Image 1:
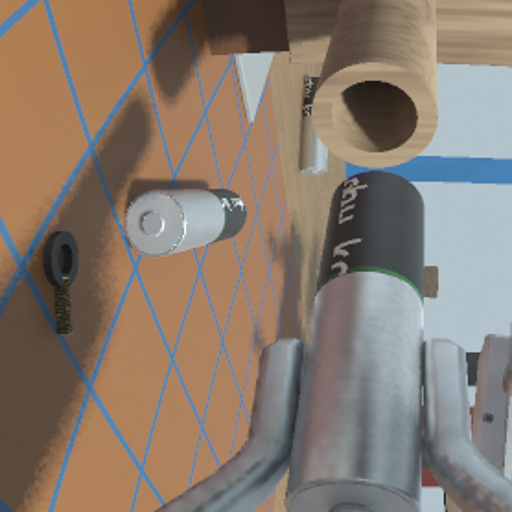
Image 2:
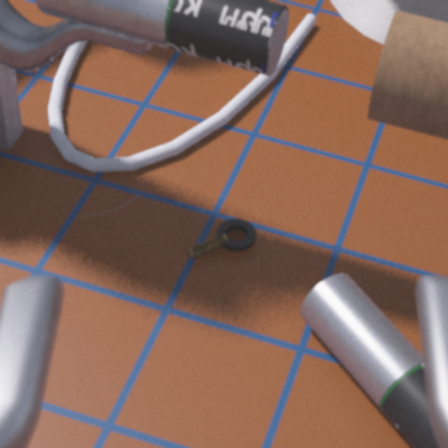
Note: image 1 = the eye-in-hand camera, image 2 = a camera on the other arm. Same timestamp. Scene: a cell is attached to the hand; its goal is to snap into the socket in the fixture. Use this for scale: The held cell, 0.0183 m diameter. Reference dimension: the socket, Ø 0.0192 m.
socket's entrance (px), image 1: [374, 117]
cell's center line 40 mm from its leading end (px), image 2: [136, 2]

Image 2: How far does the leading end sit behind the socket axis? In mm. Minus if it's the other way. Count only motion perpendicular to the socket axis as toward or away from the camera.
-4.5

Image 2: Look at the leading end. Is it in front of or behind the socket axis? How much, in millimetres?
in front, 4.5 mm
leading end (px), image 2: [278, 41]
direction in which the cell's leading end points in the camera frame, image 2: [0.95, 0.30, -0.12]
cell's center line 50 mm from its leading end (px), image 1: [359, 420]
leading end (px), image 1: [377, 207]

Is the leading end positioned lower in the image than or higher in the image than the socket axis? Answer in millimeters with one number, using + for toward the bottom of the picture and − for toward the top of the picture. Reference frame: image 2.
0.5
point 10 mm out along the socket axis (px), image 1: [371, 142]
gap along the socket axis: 27.3 mm
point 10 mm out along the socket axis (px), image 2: [345, 56]
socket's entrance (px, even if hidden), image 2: [382, 65]
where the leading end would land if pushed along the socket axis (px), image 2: [380, 67]

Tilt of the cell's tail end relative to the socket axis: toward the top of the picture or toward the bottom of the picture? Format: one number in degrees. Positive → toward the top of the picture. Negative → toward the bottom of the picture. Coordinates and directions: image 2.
1
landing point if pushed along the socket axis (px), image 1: [384, 132]
